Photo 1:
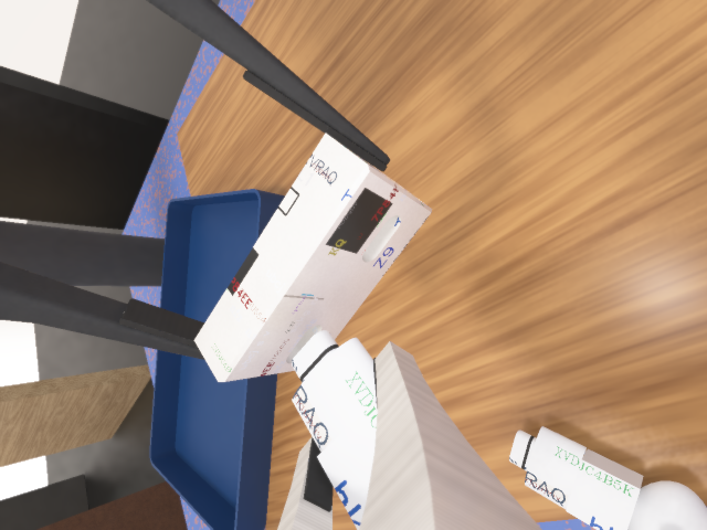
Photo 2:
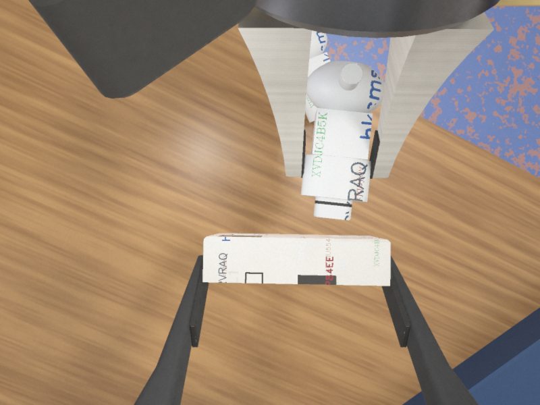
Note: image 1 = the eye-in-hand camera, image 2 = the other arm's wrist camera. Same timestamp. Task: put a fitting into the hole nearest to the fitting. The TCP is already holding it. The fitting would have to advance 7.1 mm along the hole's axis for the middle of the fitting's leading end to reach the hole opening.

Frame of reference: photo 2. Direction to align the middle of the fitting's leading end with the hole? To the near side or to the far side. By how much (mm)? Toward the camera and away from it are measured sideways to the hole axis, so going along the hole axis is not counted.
far side, 10.3 mm
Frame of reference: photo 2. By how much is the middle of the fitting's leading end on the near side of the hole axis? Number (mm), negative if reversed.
10.3
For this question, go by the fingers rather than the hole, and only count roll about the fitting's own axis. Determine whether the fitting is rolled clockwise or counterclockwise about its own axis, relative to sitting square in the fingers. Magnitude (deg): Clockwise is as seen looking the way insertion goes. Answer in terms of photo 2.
0°
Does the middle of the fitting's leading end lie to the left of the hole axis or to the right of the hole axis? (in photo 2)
left
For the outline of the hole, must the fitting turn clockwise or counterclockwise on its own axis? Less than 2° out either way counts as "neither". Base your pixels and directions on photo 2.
neither
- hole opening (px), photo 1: (304, 344)
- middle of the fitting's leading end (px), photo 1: (309, 347)
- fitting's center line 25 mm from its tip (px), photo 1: (364, 432)
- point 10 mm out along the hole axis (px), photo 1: (323, 369)
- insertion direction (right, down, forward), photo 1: [-0.62, -0.61, 0.49]
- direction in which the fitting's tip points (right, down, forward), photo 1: [-0.56, -0.68, 0.48]
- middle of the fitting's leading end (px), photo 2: (331, 218)
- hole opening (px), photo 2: (346, 236)
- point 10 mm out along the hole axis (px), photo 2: (346, 211)
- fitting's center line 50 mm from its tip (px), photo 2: (345, 87)
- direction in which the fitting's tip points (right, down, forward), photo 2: [-0.11, 0.99, -0.01]
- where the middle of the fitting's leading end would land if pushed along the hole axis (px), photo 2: (331, 237)
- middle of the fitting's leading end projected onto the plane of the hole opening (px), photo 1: (294, 328)
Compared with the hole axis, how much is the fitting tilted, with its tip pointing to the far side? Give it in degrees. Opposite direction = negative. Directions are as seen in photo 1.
-2
